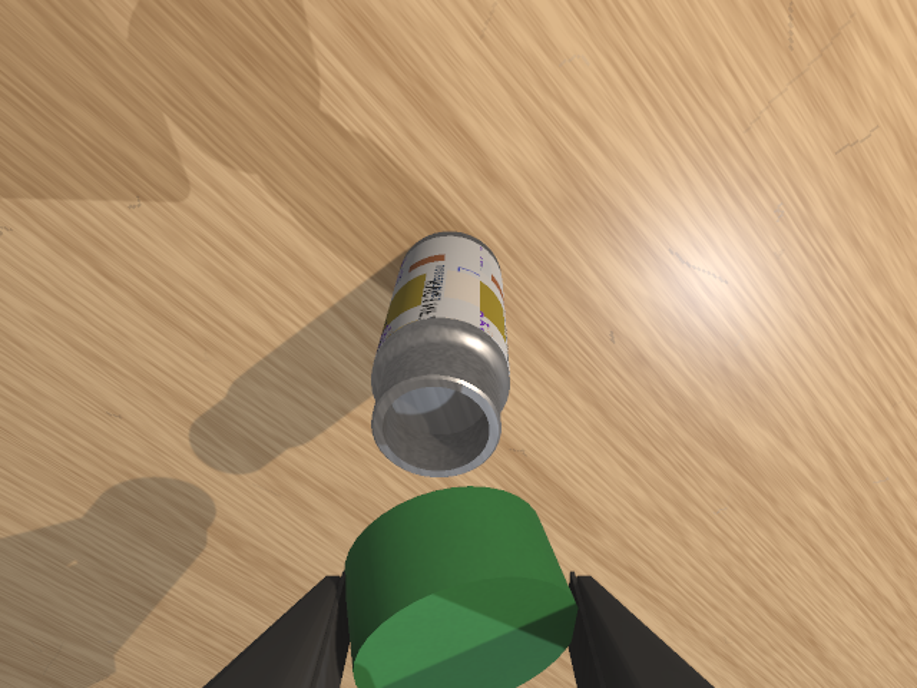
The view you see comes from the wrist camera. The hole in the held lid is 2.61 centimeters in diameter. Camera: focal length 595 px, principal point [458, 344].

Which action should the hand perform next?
Swing the held lid's rear end 15° left and 3° to the near side, pivoting on its leading end. Shift the held lid 3.3 mm left and 1.4 mm to the near side. Then push it straight on.
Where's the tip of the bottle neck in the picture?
[435, 430]
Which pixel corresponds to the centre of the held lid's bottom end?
[445, 556]
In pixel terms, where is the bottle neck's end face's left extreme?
[373, 426]
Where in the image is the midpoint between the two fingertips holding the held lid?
[458, 603]
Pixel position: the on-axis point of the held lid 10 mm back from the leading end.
[461, 615]
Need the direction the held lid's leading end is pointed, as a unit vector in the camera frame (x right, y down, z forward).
[-0.23, -0.55, 0.80]
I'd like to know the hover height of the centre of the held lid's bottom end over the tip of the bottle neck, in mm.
28.1
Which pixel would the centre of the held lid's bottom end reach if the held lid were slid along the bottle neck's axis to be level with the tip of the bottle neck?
[452, 437]
